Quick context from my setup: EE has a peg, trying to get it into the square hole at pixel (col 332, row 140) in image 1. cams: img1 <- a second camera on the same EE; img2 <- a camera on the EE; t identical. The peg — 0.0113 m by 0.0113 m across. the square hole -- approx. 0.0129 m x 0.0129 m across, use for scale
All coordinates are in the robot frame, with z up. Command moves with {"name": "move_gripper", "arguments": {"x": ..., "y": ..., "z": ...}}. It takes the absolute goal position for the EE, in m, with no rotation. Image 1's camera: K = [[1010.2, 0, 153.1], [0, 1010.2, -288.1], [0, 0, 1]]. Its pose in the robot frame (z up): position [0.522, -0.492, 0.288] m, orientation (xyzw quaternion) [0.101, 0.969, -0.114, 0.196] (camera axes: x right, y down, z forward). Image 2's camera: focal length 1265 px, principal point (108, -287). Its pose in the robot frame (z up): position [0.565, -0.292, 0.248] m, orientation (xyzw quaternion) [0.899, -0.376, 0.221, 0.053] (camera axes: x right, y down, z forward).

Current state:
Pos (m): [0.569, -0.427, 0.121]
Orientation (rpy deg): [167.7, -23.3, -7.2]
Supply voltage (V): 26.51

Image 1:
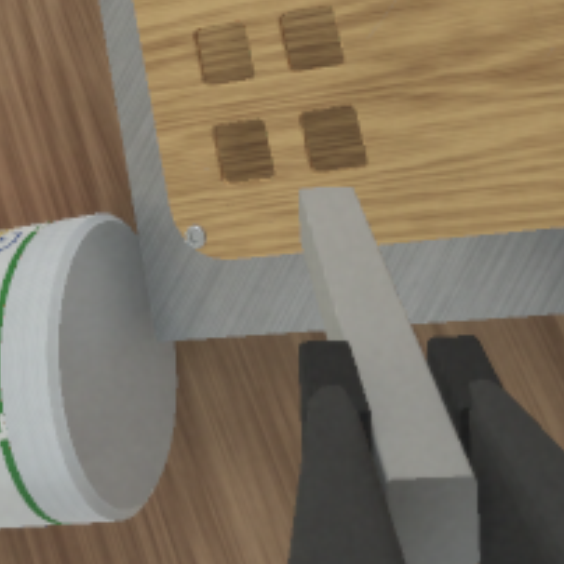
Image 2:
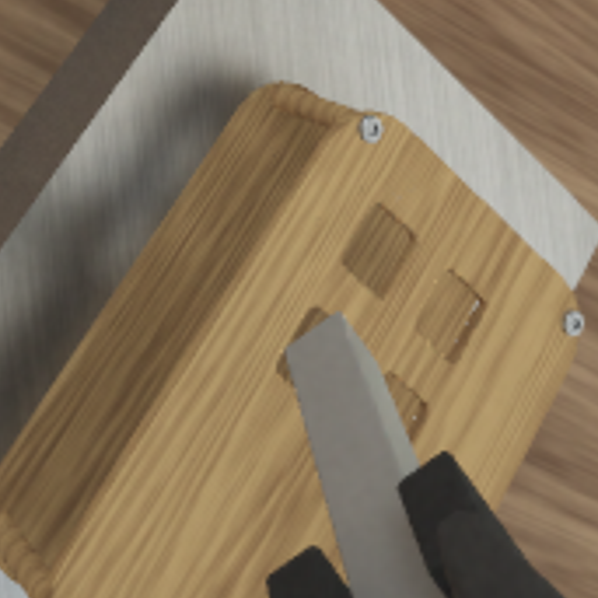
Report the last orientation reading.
[167.7, -23.3, -7.2]

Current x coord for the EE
0.569 m

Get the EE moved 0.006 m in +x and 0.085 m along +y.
{"name": "move_gripper", "arguments": {"x": 0.575, "y": -0.342, "z": 0.121}}
